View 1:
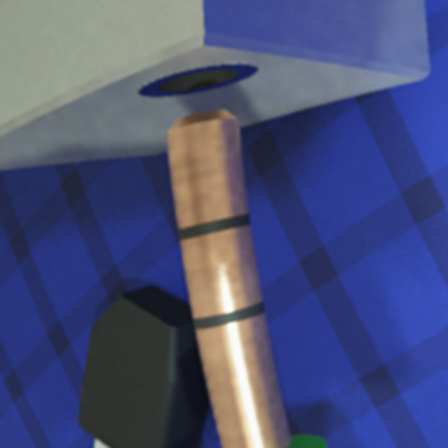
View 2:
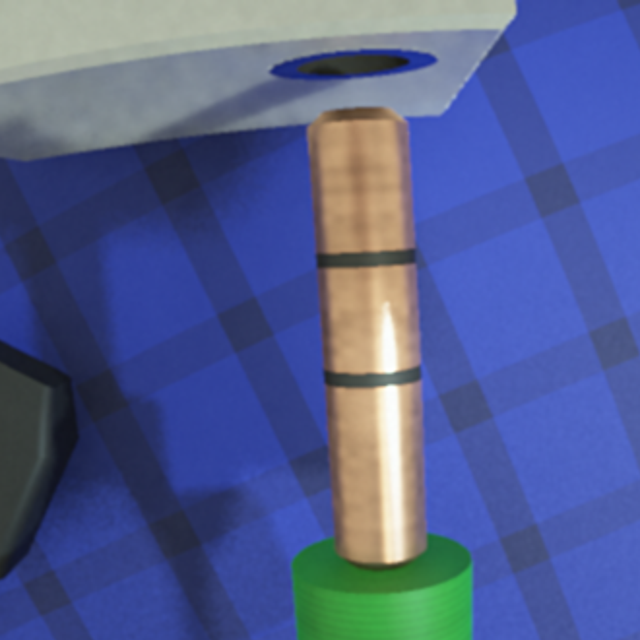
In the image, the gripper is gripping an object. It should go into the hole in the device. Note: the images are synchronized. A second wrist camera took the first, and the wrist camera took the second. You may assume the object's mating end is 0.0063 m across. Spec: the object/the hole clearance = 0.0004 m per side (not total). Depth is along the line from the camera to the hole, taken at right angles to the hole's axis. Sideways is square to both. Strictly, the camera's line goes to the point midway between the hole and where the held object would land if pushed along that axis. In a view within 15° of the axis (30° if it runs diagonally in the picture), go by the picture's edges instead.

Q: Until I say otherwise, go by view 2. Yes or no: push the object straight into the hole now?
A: Yes. It's lined up and straight, so slide it straight in.
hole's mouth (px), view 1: (198, 80)
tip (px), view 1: (201, 115)
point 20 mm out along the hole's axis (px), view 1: (229, 313)
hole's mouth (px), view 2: (353, 64)
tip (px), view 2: (356, 111)
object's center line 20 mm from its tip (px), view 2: (374, 417)
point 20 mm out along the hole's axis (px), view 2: (377, 371)
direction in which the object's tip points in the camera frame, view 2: [-0.07, -0.93, -0.36]
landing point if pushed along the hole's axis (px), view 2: (352, 64)
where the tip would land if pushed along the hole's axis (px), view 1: (198, 80)
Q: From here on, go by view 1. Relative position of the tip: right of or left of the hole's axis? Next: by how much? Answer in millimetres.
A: 0.0 mm
